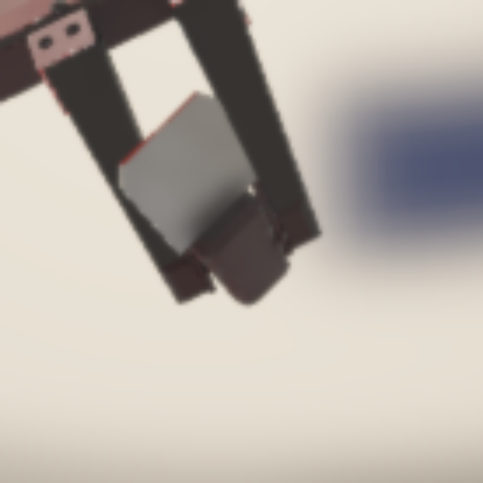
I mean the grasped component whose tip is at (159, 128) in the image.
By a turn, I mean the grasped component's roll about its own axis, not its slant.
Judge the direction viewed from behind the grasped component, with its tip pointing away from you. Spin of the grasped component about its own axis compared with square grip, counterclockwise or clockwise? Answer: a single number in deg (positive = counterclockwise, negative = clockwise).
-19

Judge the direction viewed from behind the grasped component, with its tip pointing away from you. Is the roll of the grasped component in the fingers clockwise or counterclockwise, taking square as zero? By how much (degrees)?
19° clockwise
